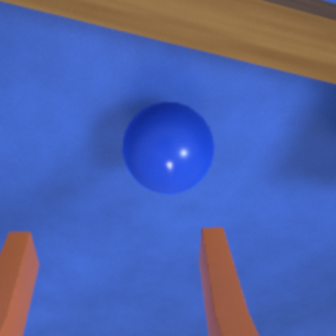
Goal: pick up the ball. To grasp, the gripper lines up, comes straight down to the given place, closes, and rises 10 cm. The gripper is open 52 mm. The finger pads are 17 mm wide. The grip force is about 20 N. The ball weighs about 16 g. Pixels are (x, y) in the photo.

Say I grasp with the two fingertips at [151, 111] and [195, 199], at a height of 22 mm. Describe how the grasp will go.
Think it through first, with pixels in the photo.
Way in: clear.
The fingers overlap it by 15 mm from their tips.
Width at the pads: 36 mm
Once gripped, the pads press on it about 10° from head-on.
Weight: about 16 g
Center of mass: [168, 147], 1 mm horizontally from the middle of where it's gripped
The pads can hold that.
Answer: It's held firmly, and lifts cleanly.
